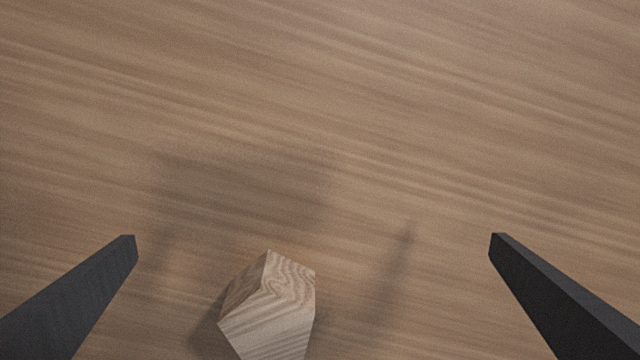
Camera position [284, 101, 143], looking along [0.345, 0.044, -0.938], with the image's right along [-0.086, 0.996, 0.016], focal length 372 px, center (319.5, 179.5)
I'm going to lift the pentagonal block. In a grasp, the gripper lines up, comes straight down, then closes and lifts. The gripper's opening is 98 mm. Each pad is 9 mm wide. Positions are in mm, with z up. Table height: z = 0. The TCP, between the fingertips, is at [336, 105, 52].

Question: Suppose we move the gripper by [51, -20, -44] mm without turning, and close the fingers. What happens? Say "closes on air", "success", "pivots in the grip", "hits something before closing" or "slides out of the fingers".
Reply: success
